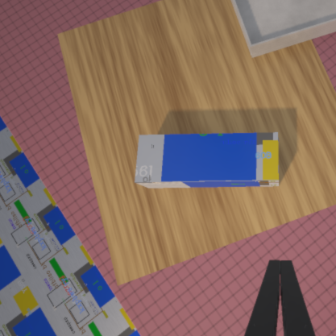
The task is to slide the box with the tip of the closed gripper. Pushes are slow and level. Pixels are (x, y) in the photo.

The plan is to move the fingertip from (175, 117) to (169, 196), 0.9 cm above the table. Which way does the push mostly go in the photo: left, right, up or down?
down

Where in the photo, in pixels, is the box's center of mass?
(210, 161)

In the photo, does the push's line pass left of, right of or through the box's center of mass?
Left of it

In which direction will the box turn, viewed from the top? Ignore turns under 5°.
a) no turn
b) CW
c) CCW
c
